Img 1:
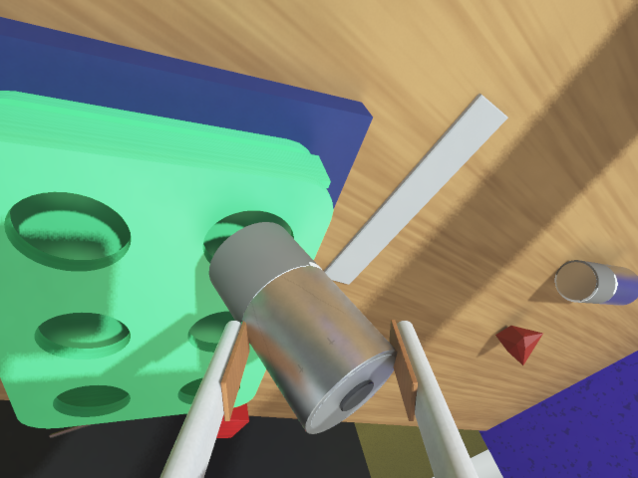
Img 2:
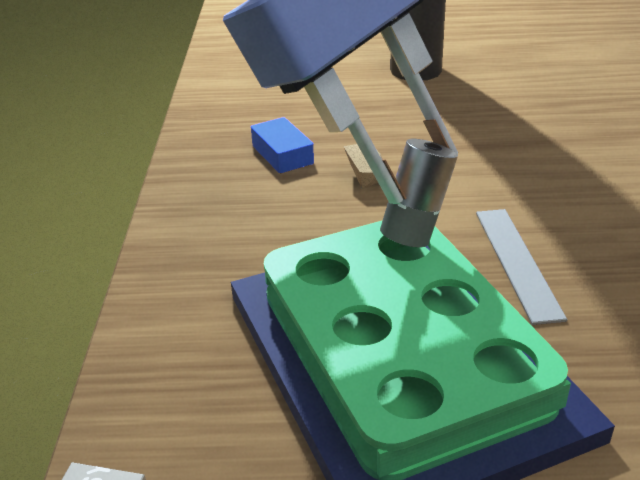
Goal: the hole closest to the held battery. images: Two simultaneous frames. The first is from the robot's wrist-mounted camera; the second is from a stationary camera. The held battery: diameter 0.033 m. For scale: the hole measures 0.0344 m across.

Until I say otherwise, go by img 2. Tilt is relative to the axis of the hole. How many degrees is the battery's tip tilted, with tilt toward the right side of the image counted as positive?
-14.3°
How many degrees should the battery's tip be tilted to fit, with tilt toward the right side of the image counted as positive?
14.3°
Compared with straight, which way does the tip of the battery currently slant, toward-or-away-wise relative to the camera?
Toward the camera
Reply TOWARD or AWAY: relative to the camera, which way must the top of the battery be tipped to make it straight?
TOWARD
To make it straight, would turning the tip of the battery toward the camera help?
No
